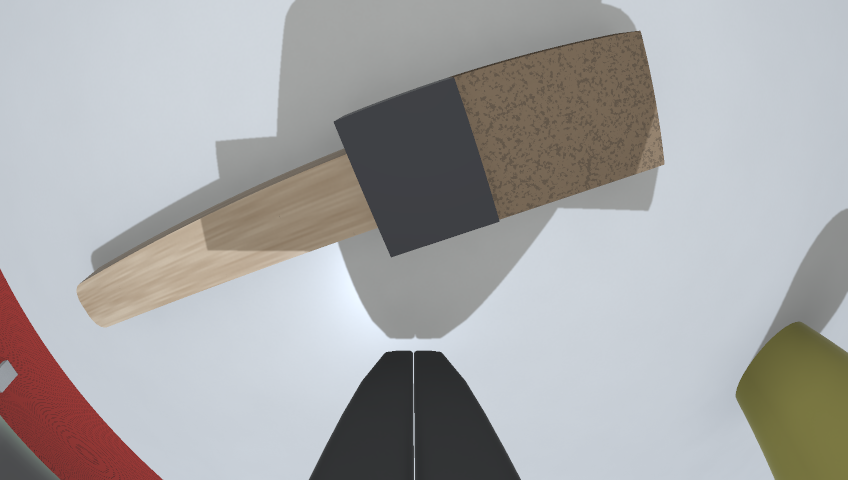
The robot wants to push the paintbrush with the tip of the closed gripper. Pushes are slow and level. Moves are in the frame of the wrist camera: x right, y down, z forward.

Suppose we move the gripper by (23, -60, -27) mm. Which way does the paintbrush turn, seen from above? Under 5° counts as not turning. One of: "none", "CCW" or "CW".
CCW

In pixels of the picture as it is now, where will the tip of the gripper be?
(512, 124)

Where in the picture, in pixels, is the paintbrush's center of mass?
(336, 195)

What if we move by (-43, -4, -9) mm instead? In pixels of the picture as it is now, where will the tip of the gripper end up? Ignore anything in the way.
(263, 346)

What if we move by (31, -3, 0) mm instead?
(516, 345)
